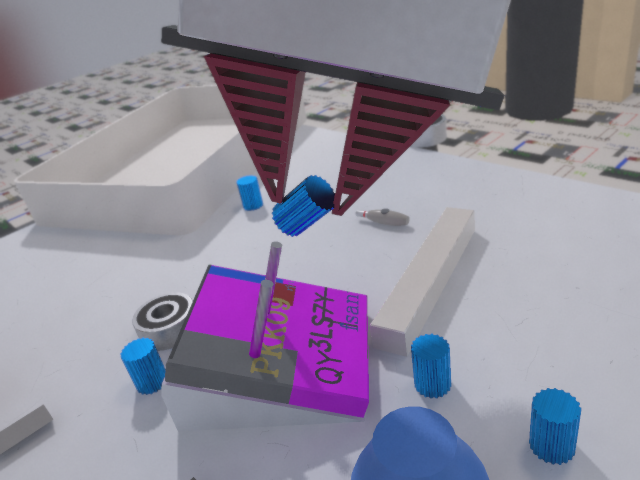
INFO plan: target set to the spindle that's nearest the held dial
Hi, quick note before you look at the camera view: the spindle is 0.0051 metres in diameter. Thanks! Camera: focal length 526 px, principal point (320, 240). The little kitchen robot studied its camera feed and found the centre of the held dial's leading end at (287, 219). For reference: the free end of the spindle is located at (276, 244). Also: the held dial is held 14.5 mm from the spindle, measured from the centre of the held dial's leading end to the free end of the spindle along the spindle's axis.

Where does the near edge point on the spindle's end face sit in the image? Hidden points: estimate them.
(276, 247)

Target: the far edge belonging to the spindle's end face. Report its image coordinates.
(277, 241)

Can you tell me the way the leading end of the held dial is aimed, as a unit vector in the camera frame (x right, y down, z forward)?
[-0.62, 0.45, 0.64]

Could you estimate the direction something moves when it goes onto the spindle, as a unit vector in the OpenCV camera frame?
[-0.19, 0.82, 0.54]

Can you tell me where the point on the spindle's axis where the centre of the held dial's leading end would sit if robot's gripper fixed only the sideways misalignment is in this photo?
(281, 217)

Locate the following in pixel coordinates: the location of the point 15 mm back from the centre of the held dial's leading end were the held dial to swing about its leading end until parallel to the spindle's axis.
(293, 189)

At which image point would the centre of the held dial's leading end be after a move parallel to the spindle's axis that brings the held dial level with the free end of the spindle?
(282, 247)

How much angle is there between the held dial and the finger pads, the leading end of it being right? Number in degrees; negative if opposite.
-33

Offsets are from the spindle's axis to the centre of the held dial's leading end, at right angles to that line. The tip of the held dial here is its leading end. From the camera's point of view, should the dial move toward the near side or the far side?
Toward the far side.

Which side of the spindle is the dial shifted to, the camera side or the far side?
The camera side, 1.2 mm.

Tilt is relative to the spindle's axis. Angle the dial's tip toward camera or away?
toward

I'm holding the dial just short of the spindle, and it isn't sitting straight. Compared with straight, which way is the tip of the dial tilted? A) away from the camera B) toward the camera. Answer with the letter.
A

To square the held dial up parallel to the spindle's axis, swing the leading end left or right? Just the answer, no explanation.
right

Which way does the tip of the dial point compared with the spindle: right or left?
Left
